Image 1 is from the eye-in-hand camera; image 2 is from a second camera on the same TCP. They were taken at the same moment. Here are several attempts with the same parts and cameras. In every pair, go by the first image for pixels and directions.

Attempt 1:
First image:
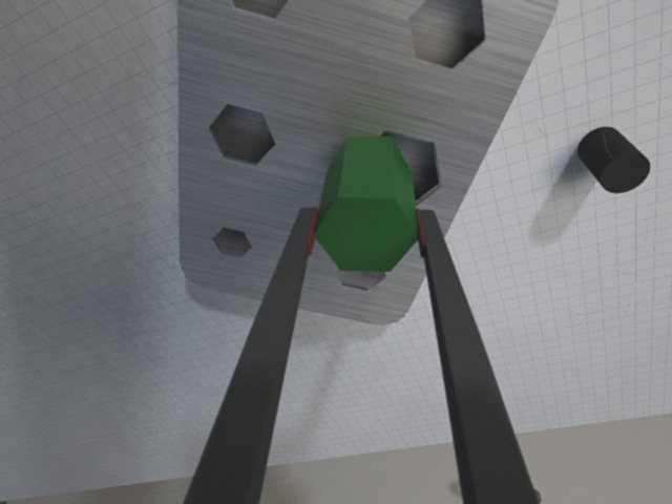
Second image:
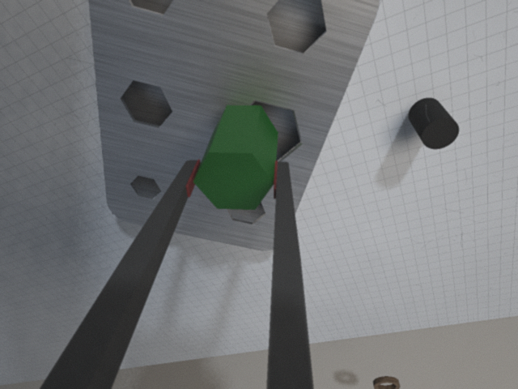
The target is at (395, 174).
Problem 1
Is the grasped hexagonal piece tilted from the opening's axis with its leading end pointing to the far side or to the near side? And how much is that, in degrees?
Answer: 0°

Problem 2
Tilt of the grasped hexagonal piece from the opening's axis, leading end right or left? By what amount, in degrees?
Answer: 0°

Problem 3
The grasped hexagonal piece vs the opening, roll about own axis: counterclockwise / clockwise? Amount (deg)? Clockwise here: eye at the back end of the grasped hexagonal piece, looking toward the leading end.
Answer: Counterclockwise, 15°

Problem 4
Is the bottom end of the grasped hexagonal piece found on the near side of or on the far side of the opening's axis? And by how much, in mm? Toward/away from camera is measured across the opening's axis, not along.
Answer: Near side, 2.2 mm
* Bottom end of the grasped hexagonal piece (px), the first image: (369, 171)
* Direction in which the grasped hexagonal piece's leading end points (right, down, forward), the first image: [0.06, -0.62, 0.78]
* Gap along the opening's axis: 0.5 mm

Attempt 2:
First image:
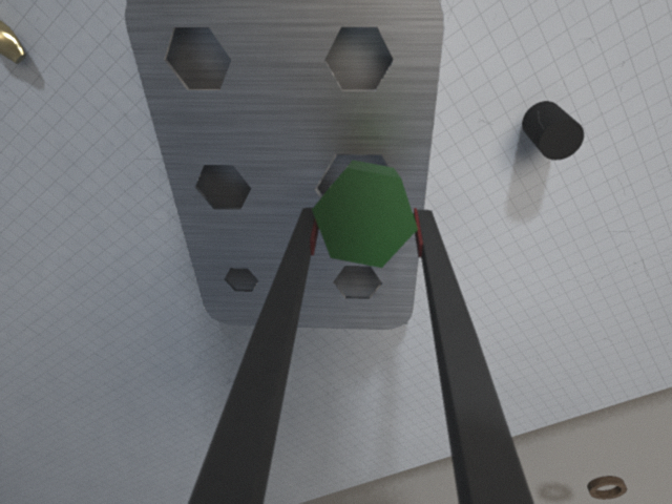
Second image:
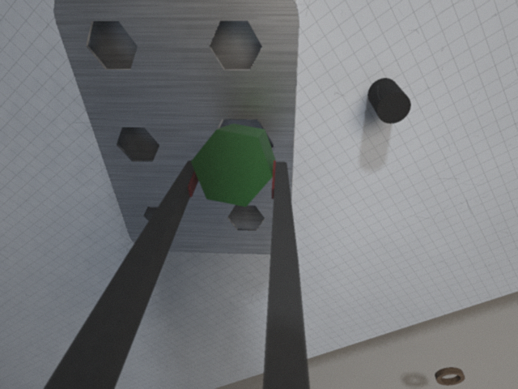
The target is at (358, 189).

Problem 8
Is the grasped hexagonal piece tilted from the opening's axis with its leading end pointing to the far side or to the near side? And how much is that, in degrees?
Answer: Far side, 21°

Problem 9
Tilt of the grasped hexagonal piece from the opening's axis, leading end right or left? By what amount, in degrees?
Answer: Right, 1°

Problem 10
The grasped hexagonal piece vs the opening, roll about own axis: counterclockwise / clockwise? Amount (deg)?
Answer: Clockwise, 10°

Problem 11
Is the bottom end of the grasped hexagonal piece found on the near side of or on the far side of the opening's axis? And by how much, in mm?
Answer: Near side, 4.7 mm
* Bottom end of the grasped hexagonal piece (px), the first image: (366, 199)
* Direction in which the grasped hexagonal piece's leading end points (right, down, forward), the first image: [0.05, -0.24, 0.97]
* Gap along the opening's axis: 17.0 mm

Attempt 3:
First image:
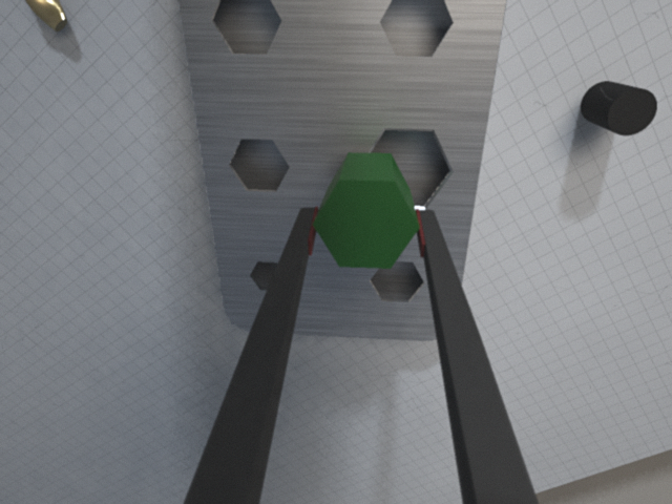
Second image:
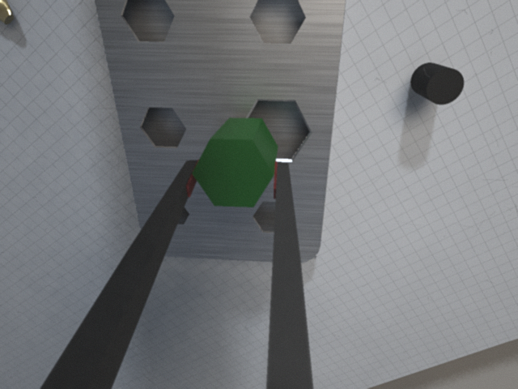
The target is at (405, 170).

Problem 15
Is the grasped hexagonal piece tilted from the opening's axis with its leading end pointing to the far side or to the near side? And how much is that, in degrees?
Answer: Far side, 4°

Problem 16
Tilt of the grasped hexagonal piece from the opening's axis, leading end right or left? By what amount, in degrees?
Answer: 0°

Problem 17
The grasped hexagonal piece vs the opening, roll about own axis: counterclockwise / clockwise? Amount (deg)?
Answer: Counterclockwise, 1°

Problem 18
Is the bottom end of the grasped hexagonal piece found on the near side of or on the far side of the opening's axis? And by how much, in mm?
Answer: Far side, 4.4 mm
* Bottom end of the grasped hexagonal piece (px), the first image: (368, 188)
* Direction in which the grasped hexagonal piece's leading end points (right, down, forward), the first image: [0.06, -0.39, 0.92]
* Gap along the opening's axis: 7.7 mm

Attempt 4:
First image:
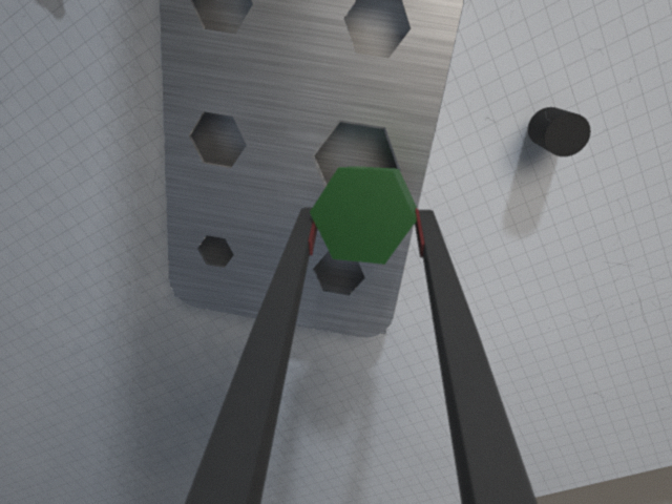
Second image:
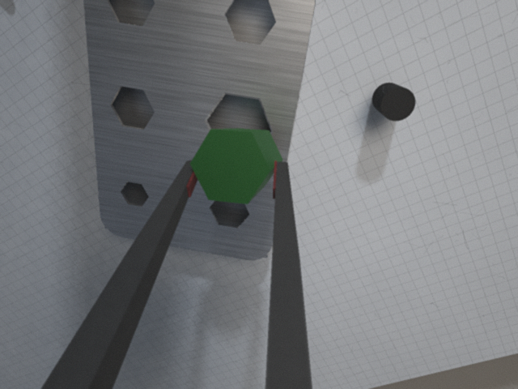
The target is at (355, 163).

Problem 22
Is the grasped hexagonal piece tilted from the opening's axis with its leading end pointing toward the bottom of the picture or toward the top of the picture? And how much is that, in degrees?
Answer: Down, 12°

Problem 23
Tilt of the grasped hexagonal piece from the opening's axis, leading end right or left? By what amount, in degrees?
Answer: Right, 3°

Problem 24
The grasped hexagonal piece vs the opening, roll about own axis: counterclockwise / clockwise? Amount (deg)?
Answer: Counterclockwise, 6°

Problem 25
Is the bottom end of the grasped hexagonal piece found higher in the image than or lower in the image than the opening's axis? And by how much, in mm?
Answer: Lower, 13.4 mm
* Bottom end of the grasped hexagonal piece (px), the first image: (375, 203)
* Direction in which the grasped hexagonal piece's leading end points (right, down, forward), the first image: [0.16, -0.18, 0.97]
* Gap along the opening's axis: 15.5 mm

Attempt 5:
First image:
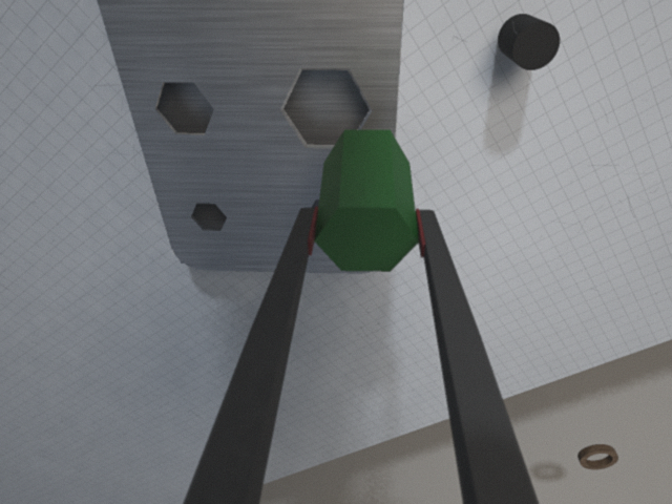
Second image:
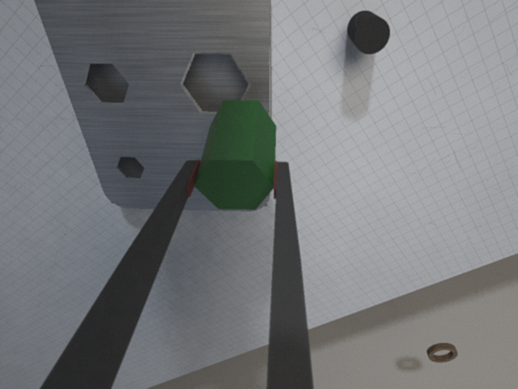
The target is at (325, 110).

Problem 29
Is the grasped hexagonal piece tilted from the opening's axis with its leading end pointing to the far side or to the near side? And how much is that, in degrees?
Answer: Near side, 11°

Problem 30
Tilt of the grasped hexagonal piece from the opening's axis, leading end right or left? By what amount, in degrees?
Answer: Left, 2°

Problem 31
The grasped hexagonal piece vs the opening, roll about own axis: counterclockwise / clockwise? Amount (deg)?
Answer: 0°

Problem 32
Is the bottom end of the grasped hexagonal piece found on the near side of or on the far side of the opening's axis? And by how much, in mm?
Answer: Far side, 9.7 mm
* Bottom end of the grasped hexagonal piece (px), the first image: (366, 162)
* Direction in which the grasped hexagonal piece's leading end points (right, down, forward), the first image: [0.03, -0.72, 0.69]
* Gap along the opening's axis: 27.0 mm

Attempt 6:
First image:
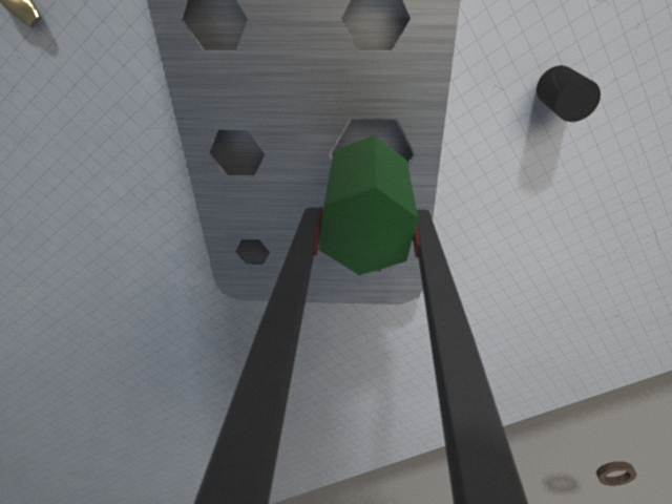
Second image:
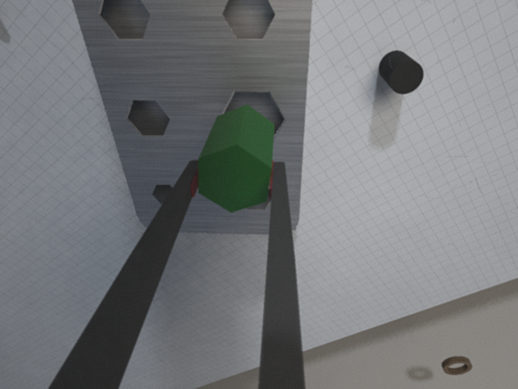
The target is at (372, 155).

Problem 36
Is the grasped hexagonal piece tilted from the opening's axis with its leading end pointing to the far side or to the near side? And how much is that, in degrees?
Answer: 0°

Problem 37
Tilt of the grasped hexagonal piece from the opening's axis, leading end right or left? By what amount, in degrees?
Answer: 0°

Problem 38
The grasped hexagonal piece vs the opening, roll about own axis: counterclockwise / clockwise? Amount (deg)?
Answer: Counterclockwise, 22°

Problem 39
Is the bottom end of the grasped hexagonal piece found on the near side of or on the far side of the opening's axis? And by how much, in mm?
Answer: Near side, 1.5 mm
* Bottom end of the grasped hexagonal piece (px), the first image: (367, 175)
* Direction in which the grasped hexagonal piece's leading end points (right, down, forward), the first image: [0.04, -0.56, 0.82]
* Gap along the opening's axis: 24.2 mm
